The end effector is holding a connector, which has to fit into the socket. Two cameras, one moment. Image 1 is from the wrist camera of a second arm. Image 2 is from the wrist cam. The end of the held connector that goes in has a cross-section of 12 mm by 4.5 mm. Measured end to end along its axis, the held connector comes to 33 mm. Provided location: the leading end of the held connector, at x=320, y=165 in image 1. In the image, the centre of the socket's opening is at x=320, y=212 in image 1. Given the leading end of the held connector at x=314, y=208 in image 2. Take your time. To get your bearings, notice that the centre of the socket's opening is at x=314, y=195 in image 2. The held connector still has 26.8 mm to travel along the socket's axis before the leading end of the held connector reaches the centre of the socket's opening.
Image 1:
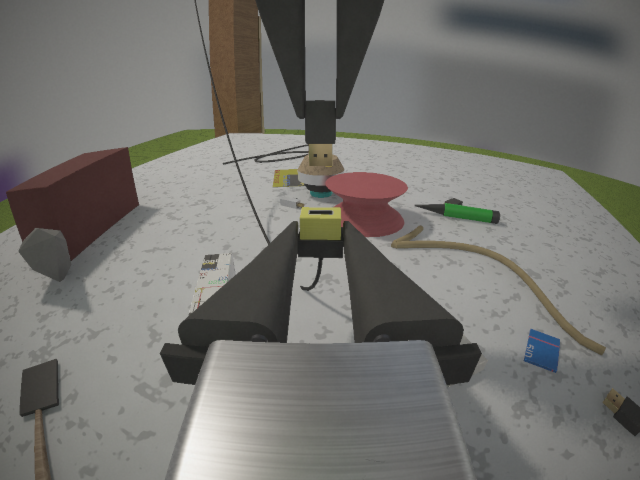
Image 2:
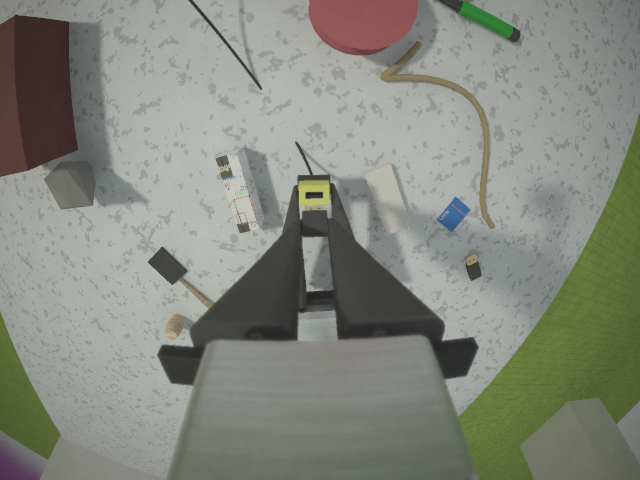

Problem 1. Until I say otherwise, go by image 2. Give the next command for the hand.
It's lined up and straight, so guide it straight in.

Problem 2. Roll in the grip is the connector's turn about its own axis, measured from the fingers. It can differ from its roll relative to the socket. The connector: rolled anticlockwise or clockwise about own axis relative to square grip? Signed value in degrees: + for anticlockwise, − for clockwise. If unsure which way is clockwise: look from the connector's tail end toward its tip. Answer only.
0
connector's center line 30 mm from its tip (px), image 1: x=320, y=107
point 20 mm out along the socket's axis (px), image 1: x=320, y=177
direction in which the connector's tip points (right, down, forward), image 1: [0.00, 0.87, 0.48]
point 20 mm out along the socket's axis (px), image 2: x=314, y=205
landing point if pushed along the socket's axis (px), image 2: x=314, y=195
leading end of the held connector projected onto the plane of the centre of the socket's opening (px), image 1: x=320, y=212
